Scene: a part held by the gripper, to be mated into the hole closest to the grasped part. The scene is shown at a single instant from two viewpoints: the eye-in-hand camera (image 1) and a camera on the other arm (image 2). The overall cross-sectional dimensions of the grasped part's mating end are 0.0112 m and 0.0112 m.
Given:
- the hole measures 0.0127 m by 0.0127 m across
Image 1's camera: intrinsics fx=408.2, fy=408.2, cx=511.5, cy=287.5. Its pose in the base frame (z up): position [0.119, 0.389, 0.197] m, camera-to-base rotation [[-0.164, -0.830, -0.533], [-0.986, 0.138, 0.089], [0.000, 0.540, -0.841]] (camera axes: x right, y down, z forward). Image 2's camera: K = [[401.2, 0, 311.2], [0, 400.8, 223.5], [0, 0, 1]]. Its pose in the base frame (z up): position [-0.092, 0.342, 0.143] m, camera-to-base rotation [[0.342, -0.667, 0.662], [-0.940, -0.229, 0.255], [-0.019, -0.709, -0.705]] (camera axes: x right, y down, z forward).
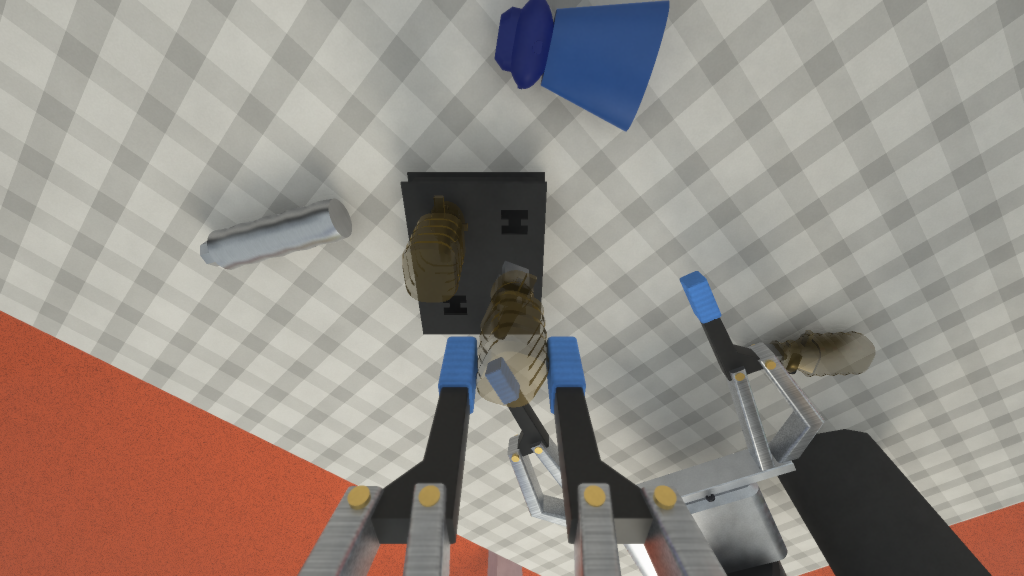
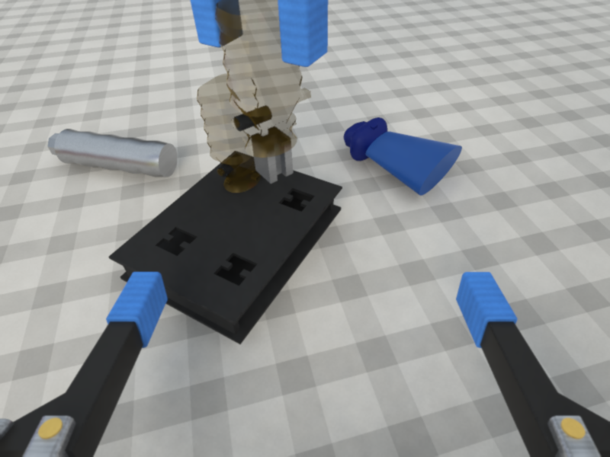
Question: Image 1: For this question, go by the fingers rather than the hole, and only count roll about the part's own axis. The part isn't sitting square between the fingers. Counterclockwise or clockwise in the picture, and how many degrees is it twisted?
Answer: Clockwise, 23°
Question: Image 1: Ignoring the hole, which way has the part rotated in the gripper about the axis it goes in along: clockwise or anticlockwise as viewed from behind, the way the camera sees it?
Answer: clockwise
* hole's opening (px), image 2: [296, 199]
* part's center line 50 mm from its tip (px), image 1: [511, 349]
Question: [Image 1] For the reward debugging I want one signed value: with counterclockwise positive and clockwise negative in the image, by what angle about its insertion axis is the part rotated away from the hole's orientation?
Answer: -23°
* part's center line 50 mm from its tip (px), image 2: [261, 50]
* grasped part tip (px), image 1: [511, 274]
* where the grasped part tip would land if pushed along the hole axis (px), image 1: [511, 248]
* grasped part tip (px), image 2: [274, 172]
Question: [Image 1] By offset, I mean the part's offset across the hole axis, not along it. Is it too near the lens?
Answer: No
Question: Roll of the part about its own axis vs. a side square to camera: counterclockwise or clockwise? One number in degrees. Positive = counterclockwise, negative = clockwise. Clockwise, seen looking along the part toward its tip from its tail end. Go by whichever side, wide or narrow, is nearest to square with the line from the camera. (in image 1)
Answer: -23
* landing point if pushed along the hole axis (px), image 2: [279, 216]
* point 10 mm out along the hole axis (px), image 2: [295, 183]
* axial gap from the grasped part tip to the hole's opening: 25 mm
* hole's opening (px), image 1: [514, 222]
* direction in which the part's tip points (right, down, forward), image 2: [0.02, 0.71, 0.71]
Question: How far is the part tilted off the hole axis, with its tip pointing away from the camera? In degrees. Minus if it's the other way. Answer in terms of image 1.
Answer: 0
